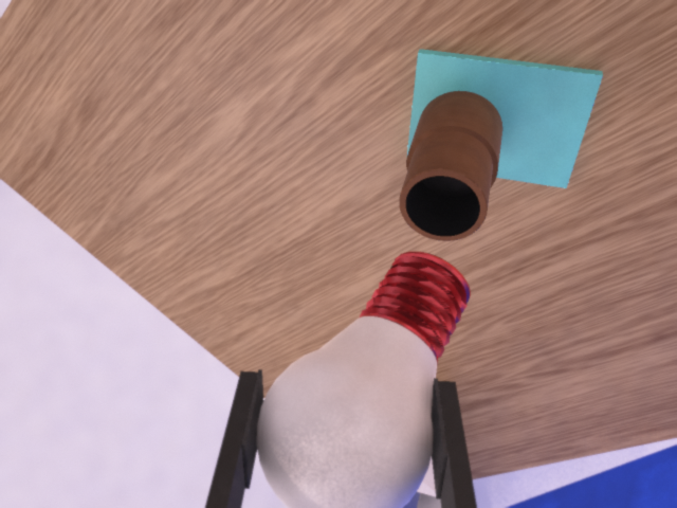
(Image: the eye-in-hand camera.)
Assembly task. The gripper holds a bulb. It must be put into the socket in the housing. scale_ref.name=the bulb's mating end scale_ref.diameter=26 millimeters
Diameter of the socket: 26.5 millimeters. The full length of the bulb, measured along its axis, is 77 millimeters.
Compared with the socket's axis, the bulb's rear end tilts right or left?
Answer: Left
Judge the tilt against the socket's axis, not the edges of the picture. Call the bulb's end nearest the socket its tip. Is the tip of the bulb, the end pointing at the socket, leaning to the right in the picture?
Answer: Yes
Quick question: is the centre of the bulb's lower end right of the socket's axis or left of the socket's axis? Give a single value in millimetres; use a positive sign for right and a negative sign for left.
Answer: +1.8
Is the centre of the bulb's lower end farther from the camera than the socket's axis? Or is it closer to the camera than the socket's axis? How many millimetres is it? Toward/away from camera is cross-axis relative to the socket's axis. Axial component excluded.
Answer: Closer, 3.3 mm
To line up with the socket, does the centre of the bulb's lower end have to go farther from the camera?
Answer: Yes
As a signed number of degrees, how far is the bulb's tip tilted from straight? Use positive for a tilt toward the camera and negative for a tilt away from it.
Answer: +13°
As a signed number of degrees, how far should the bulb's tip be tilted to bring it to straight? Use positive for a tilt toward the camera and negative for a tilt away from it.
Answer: -13°
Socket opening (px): (442, 207)
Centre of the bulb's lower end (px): (432, 278)
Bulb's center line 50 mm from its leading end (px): (352, 419)
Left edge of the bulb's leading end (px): (397, 263)
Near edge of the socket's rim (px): (448, 176)
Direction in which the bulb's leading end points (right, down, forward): [0.49, -0.71, 0.51]
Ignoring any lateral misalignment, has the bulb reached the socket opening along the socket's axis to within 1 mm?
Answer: No
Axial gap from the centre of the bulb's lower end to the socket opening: 41.1 mm
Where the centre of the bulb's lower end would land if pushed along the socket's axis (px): (449, 200)
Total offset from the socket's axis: 3.8 mm
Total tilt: 19°
